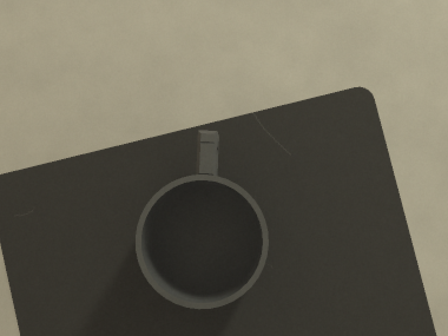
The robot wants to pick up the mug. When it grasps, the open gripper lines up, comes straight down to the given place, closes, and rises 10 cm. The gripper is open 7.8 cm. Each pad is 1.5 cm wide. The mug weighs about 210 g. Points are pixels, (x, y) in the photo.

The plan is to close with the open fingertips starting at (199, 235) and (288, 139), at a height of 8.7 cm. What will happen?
The fingers miss it, and close on air.
